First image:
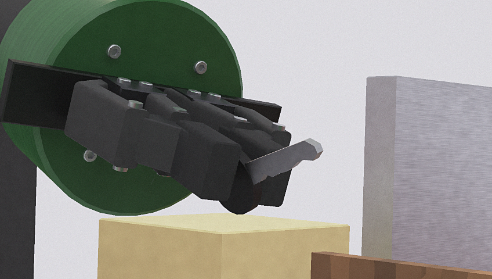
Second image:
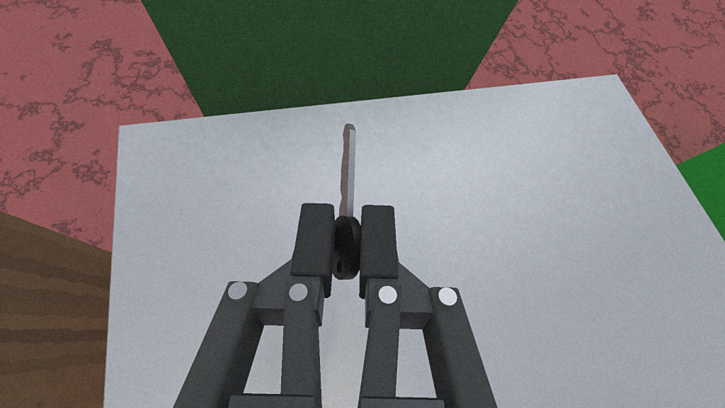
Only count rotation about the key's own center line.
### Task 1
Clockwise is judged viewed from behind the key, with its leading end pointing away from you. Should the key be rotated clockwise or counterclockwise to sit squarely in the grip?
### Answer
counterclockwise
